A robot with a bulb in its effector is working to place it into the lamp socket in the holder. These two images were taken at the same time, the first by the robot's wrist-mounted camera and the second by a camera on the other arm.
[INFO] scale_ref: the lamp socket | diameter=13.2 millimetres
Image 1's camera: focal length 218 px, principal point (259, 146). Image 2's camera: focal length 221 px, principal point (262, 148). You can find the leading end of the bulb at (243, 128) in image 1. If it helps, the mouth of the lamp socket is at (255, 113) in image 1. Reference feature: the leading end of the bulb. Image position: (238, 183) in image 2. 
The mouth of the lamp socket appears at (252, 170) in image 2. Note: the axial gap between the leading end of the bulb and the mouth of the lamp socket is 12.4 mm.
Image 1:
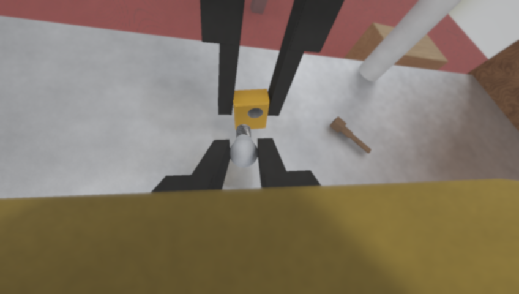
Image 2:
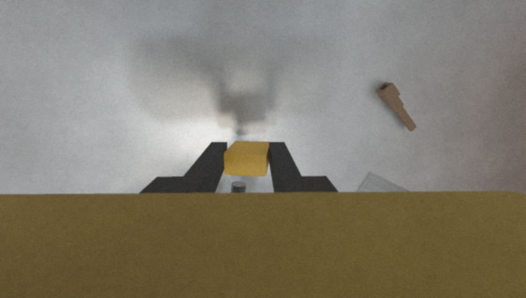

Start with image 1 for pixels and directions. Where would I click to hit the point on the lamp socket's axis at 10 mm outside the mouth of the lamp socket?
(256, 122)

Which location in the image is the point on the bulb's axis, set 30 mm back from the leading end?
(243, 157)

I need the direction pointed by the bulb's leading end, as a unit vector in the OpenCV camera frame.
[-0.06, -0.77, 0.64]

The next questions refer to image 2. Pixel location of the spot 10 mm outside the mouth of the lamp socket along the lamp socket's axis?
(252, 183)

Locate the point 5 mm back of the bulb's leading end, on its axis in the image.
(238, 189)

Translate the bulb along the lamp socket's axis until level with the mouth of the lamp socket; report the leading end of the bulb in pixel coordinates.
(238, 168)

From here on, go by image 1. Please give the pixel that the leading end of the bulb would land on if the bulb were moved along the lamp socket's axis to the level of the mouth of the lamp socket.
(242, 116)

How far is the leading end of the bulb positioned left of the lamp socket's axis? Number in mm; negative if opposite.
11

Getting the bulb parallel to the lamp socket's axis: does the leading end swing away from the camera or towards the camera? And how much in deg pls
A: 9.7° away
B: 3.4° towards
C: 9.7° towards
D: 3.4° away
C

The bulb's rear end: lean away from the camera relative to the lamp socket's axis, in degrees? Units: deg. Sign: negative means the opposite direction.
-9.7

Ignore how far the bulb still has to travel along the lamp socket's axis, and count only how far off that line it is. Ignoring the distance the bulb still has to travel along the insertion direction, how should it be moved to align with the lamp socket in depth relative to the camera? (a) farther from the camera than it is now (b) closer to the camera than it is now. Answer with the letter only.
b

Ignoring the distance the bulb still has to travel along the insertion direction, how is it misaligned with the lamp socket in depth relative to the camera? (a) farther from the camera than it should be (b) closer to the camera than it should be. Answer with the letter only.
a

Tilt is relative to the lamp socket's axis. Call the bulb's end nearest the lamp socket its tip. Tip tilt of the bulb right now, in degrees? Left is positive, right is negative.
-3.3°

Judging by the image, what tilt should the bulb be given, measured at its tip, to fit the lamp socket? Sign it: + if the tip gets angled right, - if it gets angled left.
-3.3°
